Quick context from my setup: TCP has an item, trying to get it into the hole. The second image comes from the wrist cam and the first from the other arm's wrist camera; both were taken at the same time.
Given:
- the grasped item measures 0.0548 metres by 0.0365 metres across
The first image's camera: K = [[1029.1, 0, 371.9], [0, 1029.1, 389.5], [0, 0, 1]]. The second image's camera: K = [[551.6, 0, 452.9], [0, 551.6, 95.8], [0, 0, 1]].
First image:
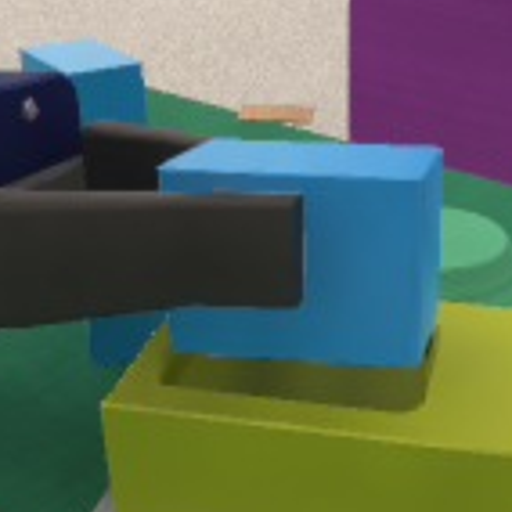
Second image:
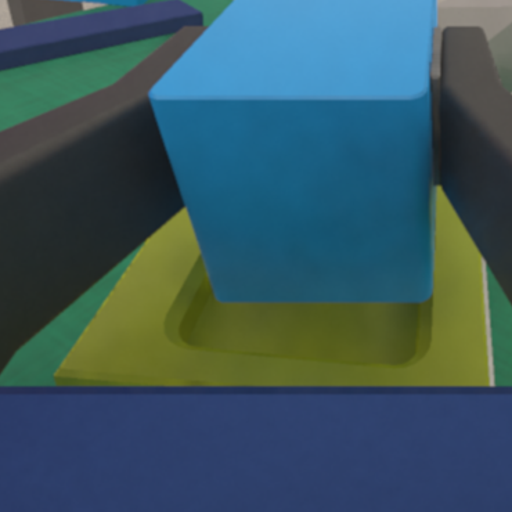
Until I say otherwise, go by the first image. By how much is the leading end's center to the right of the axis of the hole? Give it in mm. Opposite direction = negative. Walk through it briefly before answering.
Leading end at [310, 332], hole at [302, 349]
Gap along the axis ≈ 6.6 mm
Pushed straight in, it lands at [310, 357]
Its miss has a component of 8.2 px right
Scale that way ≈ 4.29 px/mm
Offset = 8.2 / 4.29 = 1.9 mm
Final answer: 1.9
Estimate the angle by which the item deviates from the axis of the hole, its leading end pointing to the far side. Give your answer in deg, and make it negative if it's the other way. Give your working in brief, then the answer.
If it were straight, the item would be seen about 61° from end-on
It's seen about 70° from end-on
Its tail end leans 70 - 61 = 9° to the far side, so its leading end points to the near side
Final answer: -9
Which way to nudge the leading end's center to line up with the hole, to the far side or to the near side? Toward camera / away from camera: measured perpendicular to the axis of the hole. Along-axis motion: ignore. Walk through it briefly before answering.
The first image: leading end at [310, 332], hole at [302, 349]
The second image: leading end at [348, 193], hole at [330, 225]
Let g be the gap along the axis, d the offset away from the first image's camera, and s the offset to the right in the first image
s ≈ 1.9 mm
In the first image it looks 4.0 mm out along the axis: 0.87 g + 0.5 d = 4.0
In the second image it looks 3.3 mm across the axis (right is positive): -1.0 d - 0.09 s = 3.3
Solving: g = 6.6 mm, d = -3.5 mm
Final answer: Far side
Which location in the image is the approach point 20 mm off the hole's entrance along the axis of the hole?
[301, 272]
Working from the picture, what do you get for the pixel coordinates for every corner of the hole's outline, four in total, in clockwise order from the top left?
[208, 299], [436, 323], [412, 409], [153, 379]
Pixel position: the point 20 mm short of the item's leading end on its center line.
[308, 247]
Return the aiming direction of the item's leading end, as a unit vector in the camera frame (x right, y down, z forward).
[-0.01, 0.92, 0.39]
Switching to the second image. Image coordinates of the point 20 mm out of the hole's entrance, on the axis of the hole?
[334, 145]
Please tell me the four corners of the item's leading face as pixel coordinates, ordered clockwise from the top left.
[293, 120], [439, 120], [432, 304], [210, 304]
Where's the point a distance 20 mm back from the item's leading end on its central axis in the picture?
[338, 112]
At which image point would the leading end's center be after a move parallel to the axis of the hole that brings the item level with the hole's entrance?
[346, 218]
